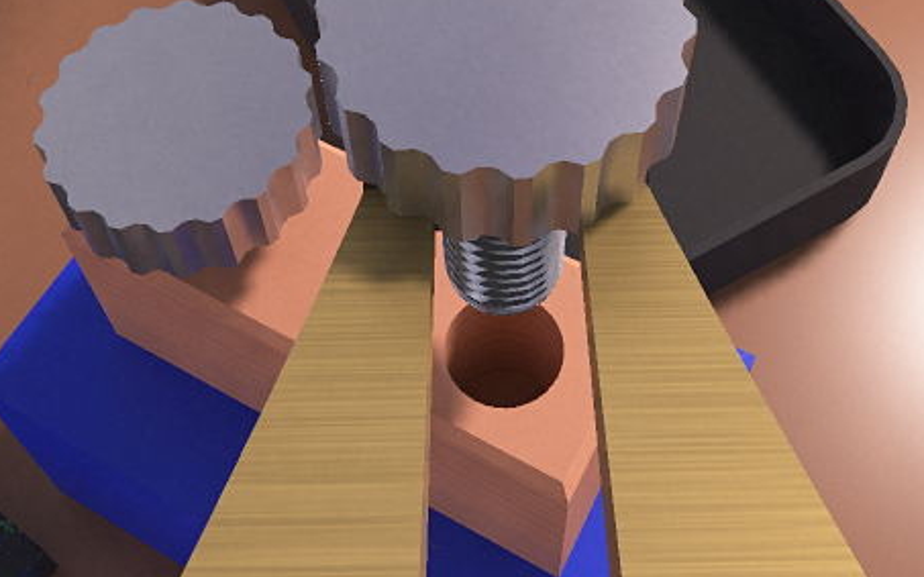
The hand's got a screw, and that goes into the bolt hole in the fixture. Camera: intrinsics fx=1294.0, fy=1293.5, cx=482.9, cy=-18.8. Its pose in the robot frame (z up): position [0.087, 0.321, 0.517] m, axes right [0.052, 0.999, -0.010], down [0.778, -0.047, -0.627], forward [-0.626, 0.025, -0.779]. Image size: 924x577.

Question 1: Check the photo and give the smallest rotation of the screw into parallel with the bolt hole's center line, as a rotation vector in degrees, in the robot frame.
[0, 0, 0]
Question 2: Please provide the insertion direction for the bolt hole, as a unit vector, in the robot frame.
[0.00, 0.00, -1.00]
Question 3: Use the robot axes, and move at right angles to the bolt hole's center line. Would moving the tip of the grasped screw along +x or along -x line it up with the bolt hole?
+x
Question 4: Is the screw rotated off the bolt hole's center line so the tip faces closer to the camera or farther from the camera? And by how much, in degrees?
0 degrees
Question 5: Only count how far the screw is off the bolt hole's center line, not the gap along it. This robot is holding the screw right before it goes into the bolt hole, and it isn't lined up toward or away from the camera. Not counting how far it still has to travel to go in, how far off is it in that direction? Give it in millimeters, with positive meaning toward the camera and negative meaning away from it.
-4 mm
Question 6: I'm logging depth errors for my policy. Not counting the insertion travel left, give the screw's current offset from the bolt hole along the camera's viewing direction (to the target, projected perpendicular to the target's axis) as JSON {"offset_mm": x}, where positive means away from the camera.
{"offset_mm": 4}
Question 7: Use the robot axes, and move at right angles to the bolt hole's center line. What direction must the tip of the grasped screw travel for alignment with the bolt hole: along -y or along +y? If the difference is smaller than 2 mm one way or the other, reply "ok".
ok
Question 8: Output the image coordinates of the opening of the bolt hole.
(504, 348)
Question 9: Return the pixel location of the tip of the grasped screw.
(503, 262)
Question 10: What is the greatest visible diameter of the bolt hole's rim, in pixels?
120 px
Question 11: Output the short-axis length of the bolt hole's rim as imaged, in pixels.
114 px
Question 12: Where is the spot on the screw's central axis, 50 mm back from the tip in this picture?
(504, 41)
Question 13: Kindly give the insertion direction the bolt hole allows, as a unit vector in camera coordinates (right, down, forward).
[0.01, 0.63, 0.78]
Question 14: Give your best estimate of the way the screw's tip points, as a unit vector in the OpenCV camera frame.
[0.01, 0.63, 0.78]
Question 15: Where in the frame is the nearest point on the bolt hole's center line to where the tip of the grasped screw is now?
(504, 293)
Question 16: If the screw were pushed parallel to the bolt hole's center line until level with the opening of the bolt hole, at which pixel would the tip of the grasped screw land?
(503, 319)
